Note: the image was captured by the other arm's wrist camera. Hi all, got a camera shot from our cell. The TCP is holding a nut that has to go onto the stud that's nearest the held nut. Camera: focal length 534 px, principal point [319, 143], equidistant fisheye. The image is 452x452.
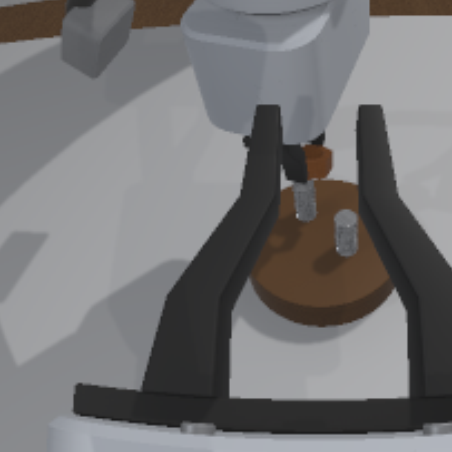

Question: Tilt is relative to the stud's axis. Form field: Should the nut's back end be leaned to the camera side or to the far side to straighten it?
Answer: The back end should be leaned 15° to the camera side.
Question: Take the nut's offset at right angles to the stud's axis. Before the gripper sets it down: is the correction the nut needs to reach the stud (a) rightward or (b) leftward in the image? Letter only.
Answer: b
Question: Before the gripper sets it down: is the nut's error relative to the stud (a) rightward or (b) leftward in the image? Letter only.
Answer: a
